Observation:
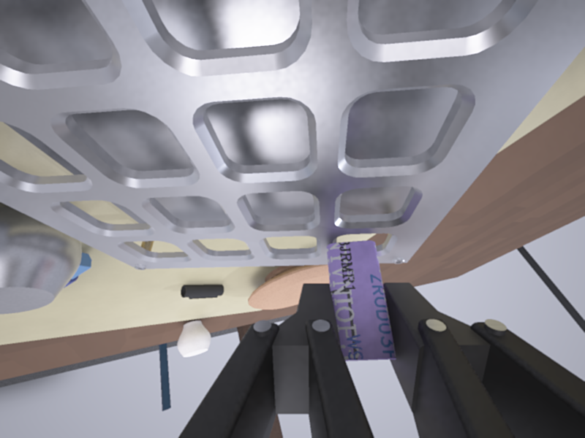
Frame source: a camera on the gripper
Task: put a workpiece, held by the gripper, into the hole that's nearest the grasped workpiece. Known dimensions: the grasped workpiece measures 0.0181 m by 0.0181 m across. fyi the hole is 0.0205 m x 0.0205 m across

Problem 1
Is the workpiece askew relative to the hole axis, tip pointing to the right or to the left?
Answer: left
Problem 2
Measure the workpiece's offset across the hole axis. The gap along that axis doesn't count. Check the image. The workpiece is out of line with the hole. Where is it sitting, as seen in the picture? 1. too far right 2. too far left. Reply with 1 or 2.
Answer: 2
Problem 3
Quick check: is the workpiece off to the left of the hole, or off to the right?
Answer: It's off to the left.
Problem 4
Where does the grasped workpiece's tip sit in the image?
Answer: [349, 250]
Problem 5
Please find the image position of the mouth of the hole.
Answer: [362, 246]
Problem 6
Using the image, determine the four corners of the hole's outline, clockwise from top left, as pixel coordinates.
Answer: [337, 236], [395, 234], [384, 255], [335, 256]
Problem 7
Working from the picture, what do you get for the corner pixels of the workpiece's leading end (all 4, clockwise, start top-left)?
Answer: [326, 243], [376, 239], [370, 256], [327, 259]
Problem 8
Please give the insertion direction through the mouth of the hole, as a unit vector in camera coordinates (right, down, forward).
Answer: [0.00, -0.88, 0.48]
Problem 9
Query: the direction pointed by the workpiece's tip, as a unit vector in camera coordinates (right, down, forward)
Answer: [-0.03, -0.88, 0.48]
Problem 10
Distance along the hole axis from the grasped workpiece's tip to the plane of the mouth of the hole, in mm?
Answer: 1.4 mm
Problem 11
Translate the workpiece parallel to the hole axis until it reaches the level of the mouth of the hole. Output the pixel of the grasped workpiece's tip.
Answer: [349, 247]
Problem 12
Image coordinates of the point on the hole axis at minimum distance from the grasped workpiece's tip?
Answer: [363, 250]
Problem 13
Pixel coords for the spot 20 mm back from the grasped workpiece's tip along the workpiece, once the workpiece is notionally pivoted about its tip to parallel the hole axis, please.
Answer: [354, 302]
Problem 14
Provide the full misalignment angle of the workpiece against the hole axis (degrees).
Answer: 2
